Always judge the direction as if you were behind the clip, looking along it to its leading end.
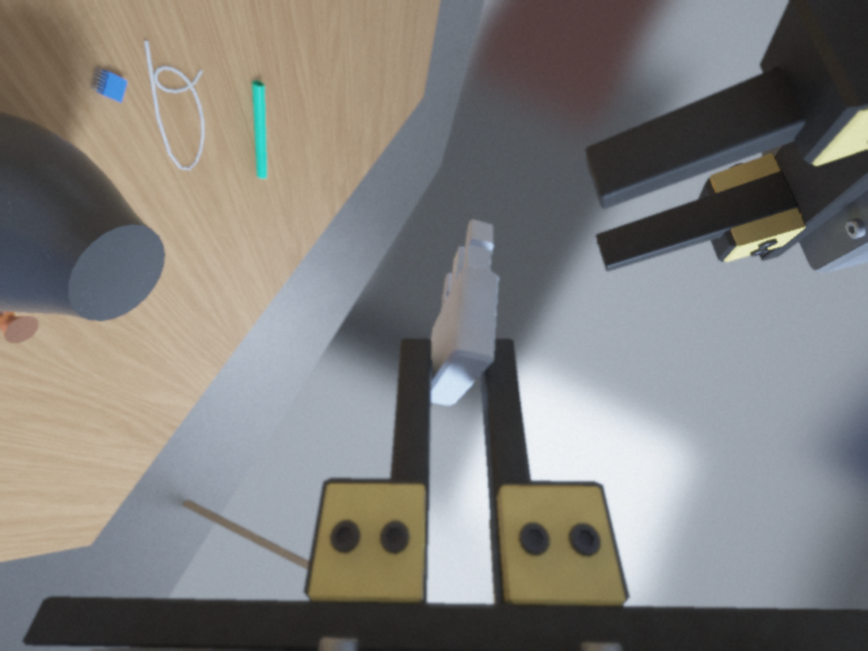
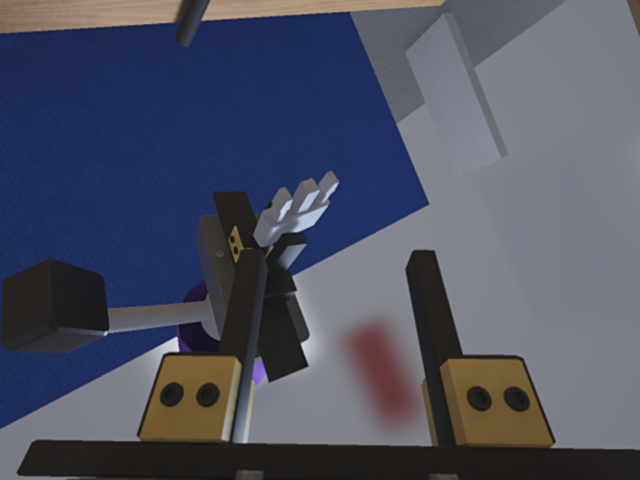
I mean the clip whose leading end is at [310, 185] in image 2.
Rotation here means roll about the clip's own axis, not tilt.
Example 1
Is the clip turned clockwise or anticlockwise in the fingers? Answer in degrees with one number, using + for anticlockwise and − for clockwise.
-13.5
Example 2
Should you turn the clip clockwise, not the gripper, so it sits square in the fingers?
no
